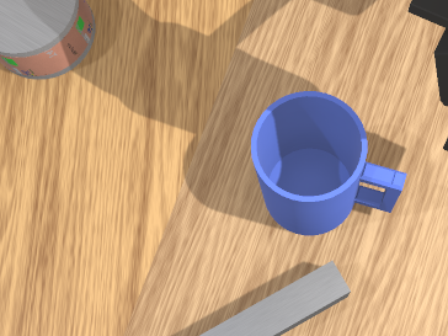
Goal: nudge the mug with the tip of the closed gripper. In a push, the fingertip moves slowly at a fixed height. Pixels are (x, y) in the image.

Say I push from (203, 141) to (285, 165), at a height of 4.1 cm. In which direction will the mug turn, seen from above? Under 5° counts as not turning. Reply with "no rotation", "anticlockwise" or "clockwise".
no rotation
